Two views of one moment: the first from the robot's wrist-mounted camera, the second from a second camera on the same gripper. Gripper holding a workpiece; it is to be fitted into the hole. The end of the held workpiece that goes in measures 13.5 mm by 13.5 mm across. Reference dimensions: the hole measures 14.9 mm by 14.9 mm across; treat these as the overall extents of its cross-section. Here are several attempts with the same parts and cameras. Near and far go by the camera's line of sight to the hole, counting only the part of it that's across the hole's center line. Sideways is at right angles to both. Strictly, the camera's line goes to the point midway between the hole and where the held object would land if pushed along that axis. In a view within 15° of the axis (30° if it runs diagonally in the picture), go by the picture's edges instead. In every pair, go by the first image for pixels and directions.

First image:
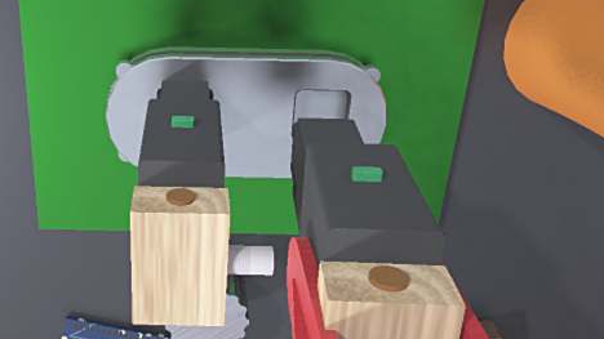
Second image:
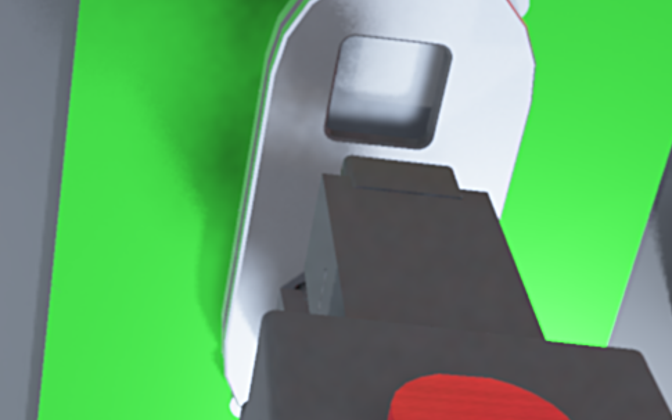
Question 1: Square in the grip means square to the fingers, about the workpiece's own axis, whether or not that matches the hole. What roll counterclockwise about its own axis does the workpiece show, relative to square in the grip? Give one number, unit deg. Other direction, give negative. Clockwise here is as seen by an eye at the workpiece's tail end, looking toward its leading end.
-0.1
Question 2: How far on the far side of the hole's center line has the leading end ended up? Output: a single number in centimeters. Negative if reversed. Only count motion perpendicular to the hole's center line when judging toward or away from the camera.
-0.52
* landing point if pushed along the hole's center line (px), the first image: [303, 104]
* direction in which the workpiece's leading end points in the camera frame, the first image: [0.07, -0.40, 0.91]

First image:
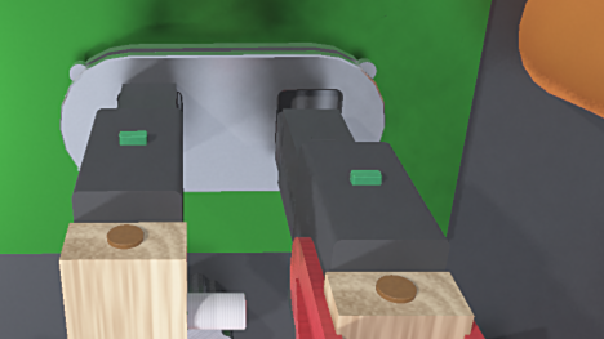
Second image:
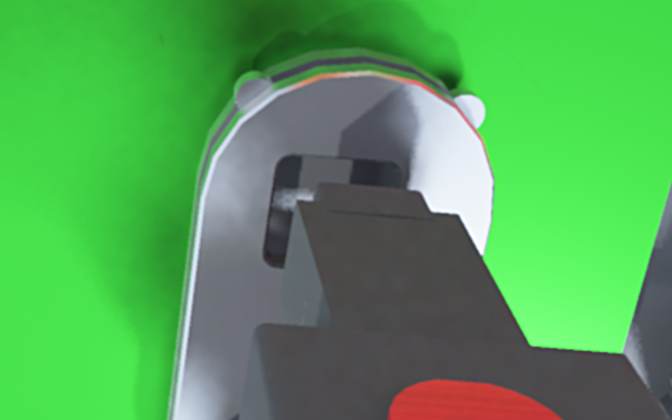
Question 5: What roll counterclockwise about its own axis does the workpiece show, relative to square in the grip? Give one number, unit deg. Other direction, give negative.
0.0
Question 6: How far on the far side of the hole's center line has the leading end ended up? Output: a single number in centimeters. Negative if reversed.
0.28
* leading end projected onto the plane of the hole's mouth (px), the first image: [302, 132]
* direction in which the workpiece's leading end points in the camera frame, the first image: [0.00, -0.45, 0.89]

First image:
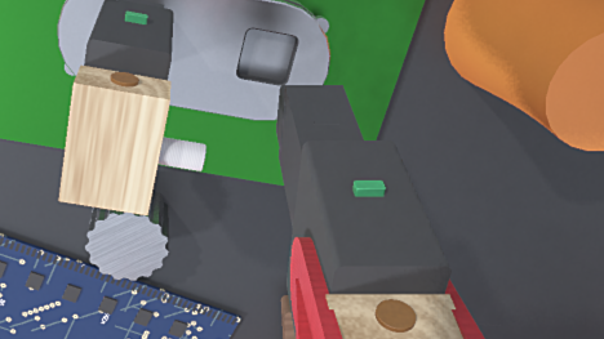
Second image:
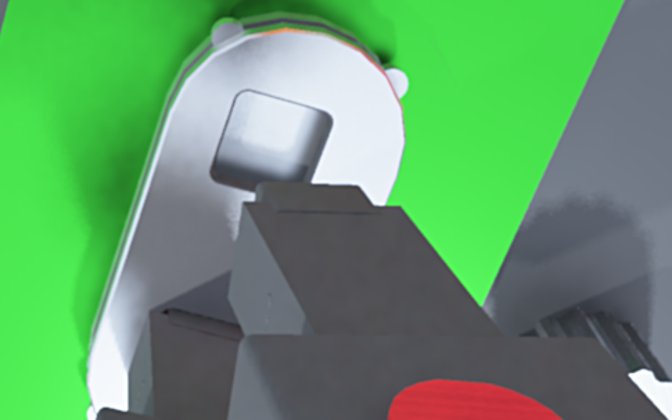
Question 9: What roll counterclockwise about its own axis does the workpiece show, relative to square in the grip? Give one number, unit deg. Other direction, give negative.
0.0
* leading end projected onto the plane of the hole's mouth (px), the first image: [283, 53]
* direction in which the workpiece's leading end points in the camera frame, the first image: [0.00, -0.57, 0.82]

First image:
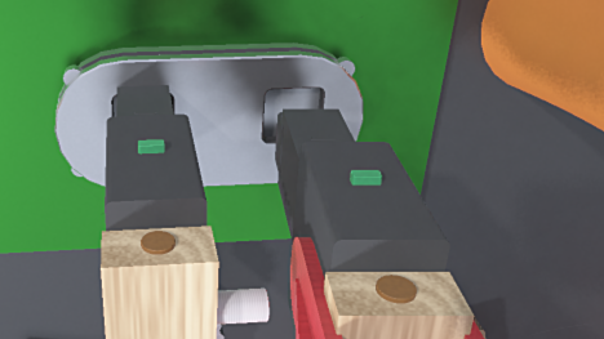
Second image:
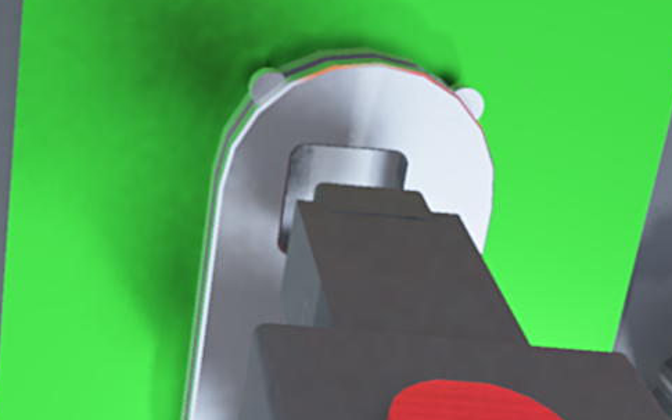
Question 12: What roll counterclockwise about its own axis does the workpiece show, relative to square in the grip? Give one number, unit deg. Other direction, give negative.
0.0
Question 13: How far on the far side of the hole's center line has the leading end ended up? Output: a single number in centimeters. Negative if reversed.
0.00
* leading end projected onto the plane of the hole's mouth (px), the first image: [292, 115]
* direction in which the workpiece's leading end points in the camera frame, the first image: [0.00, -0.45, 0.89]
